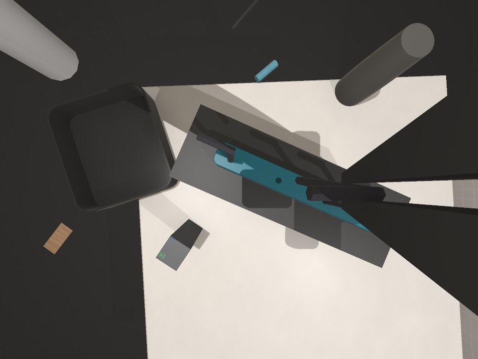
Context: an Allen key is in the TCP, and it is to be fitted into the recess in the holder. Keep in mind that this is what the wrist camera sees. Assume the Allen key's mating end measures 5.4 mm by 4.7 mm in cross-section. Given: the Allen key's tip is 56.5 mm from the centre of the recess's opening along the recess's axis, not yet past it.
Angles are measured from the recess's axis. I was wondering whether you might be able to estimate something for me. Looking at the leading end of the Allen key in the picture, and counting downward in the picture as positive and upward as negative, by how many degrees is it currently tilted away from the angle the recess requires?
-4°
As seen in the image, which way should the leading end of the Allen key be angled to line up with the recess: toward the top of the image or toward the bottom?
bottom
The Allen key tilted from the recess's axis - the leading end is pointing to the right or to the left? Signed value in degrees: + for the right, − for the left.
-4
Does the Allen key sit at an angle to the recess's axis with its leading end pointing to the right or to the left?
left
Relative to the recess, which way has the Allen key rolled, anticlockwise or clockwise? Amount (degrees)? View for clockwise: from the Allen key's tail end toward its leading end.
Hard to tell from this view: probably between 8° anticlockwise and 48° anticlockwise. A closer look or another angle would help.
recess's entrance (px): (278, 180)
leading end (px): (298, 180)
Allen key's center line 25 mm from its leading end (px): (317, 183)
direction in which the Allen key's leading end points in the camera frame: [-0.11, -0.07, 0.99]
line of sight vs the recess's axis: 13°
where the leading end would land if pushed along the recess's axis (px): (278, 180)
